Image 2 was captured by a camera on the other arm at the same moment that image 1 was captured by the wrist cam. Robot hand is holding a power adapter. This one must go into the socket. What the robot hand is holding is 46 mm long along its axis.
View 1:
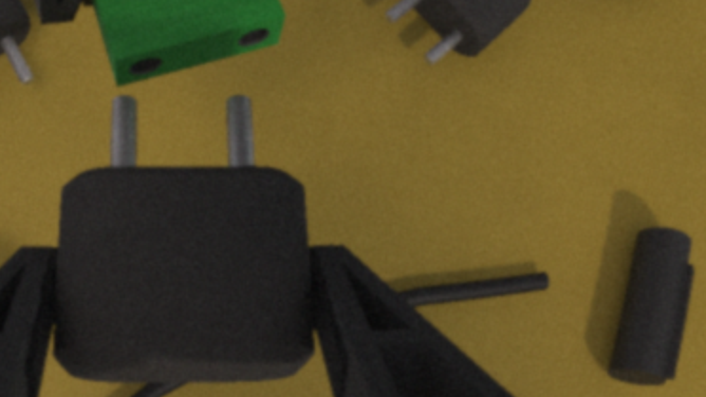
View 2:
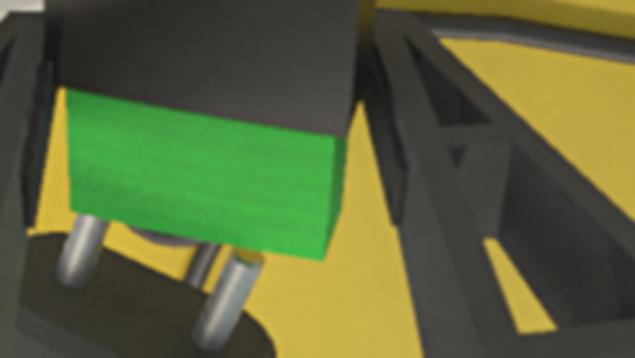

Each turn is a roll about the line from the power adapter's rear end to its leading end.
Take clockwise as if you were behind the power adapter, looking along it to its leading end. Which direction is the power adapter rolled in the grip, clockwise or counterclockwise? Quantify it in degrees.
0°

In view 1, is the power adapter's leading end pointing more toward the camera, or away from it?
away

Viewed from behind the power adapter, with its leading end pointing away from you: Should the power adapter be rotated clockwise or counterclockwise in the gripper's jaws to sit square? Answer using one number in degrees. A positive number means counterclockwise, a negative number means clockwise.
0

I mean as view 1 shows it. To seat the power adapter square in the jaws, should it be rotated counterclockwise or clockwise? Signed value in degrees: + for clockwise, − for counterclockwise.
0
